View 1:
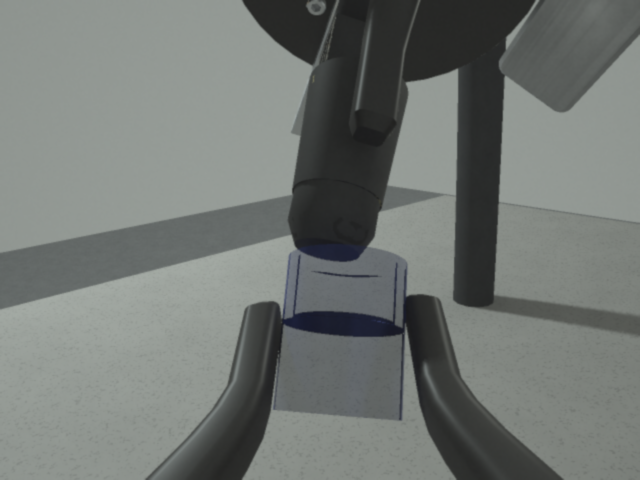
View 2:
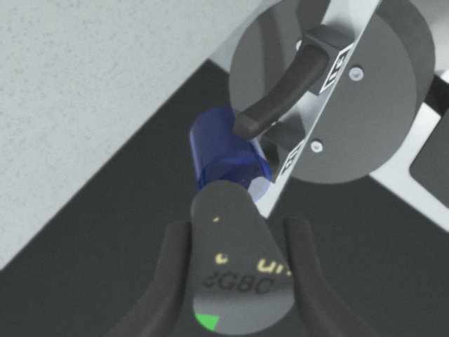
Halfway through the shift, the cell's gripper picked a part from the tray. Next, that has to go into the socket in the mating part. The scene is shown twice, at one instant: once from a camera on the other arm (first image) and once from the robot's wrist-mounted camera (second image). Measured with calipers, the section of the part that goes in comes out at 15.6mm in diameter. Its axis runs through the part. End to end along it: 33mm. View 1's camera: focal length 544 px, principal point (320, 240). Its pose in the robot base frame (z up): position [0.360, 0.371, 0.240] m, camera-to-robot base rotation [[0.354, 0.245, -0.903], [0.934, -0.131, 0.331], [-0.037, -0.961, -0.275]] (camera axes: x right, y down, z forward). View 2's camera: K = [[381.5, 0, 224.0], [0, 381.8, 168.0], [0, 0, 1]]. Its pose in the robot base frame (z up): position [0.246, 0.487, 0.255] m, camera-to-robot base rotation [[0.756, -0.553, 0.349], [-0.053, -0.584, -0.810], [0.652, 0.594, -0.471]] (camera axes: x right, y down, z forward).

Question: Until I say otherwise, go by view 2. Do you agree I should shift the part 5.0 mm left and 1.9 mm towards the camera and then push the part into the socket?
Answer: Not yet. That move goes the wrong way. Swing the part's back end 6° away from the camera, pivoting on its leading end. Move the part 5.0 mm right and 1.9 mm towards the camera. Then push it straight in.
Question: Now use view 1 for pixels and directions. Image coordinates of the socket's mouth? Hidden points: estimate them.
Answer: (347, 262)
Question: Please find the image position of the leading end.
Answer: (326, 250)
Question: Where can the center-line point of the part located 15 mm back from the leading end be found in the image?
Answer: (341, 173)
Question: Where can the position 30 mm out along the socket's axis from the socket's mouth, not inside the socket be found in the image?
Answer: (358, 103)
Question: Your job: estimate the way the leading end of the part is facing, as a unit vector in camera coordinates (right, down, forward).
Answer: [-0.19, 0.93, -0.32]
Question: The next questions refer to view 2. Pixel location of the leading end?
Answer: (220, 199)
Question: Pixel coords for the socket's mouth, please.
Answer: (235, 181)
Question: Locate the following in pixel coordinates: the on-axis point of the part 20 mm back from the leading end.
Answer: (233, 251)
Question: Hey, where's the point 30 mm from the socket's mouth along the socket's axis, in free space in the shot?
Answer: (262, 273)
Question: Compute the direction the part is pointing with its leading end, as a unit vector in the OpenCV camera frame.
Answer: [-0.15, -0.49, 0.86]
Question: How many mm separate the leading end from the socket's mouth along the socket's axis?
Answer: 2.9 mm
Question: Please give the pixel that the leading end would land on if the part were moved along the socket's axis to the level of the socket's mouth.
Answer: (218, 191)
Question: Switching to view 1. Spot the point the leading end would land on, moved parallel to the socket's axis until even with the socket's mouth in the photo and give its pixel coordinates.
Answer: (325, 266)
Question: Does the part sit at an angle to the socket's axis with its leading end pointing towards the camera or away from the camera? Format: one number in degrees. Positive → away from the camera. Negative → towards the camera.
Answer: -1
